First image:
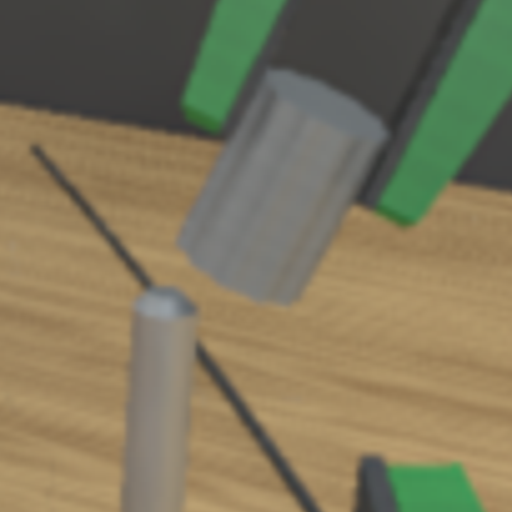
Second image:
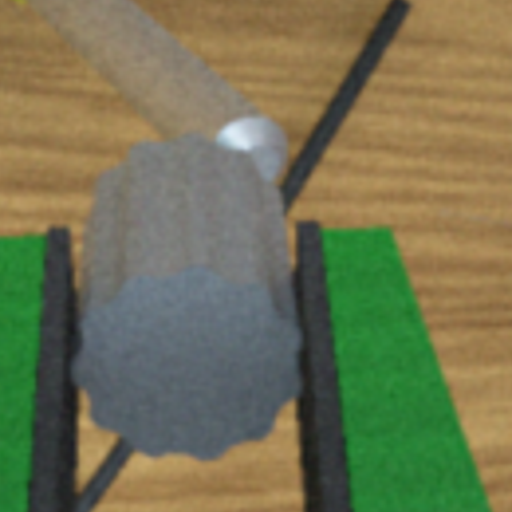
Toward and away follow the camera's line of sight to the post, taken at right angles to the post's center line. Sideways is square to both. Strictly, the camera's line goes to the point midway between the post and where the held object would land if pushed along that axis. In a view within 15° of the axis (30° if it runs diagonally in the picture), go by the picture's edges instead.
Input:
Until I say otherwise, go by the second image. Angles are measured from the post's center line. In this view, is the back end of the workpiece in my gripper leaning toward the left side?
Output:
Yes
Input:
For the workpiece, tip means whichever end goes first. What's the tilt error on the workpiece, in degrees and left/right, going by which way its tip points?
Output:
17° right
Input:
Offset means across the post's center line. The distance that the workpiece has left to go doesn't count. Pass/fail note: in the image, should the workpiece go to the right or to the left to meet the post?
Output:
To the right
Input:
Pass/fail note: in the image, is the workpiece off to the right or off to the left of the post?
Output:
Off to the left
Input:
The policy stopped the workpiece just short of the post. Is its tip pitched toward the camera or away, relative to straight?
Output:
Its tip is pitched away from the camera.
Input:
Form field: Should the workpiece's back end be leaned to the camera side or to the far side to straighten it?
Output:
The back end should be leaned 15° to the far side.
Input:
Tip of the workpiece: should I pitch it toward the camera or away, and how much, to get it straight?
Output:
Toward, 15°
